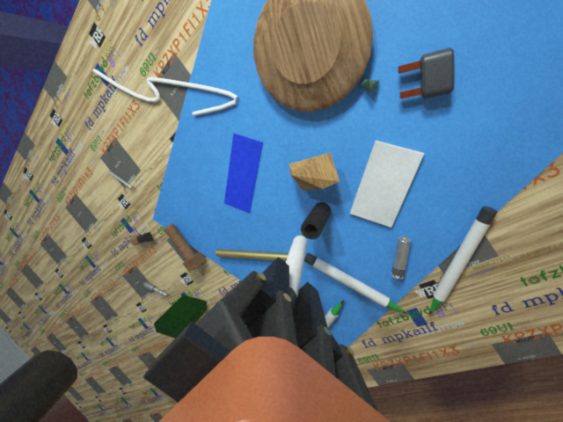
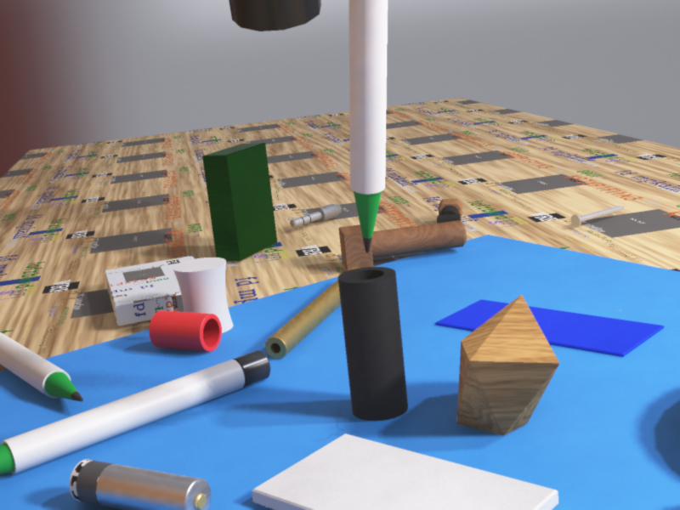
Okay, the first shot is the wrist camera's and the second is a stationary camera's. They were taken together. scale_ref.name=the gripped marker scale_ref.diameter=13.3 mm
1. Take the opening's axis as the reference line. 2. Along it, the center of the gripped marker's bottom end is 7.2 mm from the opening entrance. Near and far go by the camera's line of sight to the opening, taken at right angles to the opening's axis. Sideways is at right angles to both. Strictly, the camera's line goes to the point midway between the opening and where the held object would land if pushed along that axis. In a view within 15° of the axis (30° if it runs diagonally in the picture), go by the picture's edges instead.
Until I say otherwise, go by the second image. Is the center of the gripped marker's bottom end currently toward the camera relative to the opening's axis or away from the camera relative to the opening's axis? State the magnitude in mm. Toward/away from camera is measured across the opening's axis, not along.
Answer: 7.4 mm away
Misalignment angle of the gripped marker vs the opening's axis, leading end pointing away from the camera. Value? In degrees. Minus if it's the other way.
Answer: 16
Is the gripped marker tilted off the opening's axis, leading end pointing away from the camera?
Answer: yes
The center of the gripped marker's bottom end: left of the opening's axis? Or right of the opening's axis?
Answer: right
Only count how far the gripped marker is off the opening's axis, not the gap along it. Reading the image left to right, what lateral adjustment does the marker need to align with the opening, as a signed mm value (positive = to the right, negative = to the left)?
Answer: -1.1 mm
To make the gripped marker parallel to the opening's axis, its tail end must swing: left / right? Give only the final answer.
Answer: left
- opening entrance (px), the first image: x=310, y=230
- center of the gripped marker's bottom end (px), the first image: x=302, y=234
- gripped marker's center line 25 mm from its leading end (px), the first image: x=300, y=241
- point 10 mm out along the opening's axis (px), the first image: x=308, y=234
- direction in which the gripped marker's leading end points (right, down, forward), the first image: [0.15, -0.19, 0.97]
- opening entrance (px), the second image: x=366, y=274
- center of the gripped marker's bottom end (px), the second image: x=367, y=251
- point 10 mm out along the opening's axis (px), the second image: x=364, y=249
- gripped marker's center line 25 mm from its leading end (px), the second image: x=367, y=194
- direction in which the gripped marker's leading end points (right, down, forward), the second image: [0.01, 0.87, 0.50]
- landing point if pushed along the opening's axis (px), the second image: x=369, y=269
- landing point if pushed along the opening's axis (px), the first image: x=304, y=231
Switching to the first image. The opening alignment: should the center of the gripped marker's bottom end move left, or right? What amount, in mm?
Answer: 5.3 mm right
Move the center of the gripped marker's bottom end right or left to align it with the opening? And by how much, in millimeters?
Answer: 5.3 mm right
